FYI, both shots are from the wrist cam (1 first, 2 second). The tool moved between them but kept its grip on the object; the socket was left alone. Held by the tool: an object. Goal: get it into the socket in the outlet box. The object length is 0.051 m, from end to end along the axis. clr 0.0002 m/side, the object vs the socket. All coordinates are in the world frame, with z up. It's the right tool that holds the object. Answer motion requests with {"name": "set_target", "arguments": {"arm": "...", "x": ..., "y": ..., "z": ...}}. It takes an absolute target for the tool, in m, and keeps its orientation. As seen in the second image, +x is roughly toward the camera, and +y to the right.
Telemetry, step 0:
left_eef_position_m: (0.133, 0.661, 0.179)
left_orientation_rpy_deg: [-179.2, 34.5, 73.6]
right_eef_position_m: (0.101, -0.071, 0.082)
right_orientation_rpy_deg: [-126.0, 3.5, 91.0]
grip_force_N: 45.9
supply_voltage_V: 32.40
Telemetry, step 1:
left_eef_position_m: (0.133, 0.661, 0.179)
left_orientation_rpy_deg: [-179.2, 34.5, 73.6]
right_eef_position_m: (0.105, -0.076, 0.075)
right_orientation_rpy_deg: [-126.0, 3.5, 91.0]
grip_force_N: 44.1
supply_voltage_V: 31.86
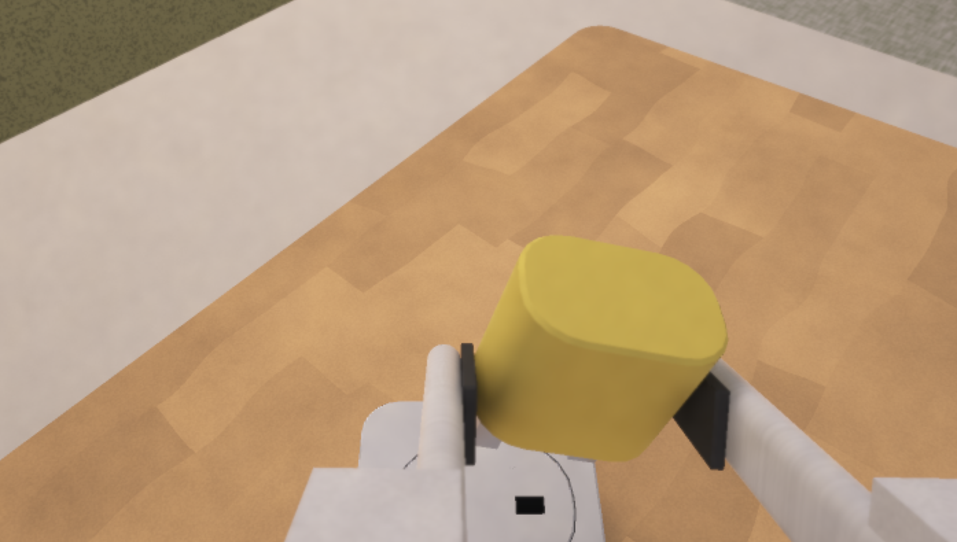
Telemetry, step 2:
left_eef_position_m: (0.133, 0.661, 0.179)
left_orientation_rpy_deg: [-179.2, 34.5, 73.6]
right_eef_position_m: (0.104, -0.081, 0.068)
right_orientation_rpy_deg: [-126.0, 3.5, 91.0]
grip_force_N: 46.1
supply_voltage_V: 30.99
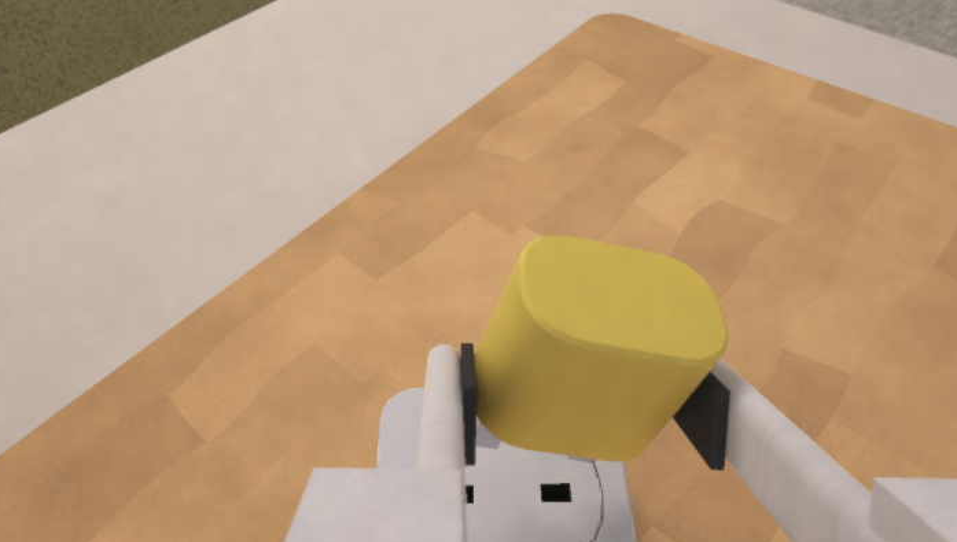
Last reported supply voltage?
30.99 V
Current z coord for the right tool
0.068
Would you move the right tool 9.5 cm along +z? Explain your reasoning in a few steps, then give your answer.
Now at (0.104, -0.081, 0.068)
Move by (0.000, 0.000, 0.095)
x: 0.104 + 0.000 = 0.104
y: -0.081 + 0.000 = -0.081
z: 0.068 + 0.095 = 0.163
Answer: {"name": "set_target", "arguments": {"arm": "right", "x": 0.104, "y": -0.081, "z": 0.163}}
